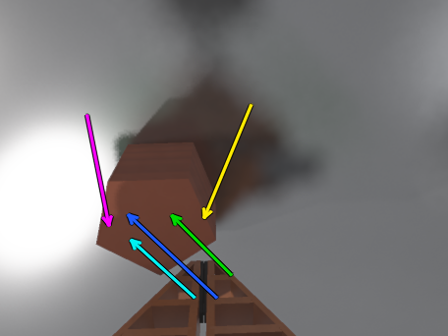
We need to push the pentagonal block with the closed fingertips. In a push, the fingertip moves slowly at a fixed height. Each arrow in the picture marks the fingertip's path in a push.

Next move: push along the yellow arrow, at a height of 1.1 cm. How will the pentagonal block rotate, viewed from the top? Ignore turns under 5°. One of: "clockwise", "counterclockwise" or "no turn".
clockwise
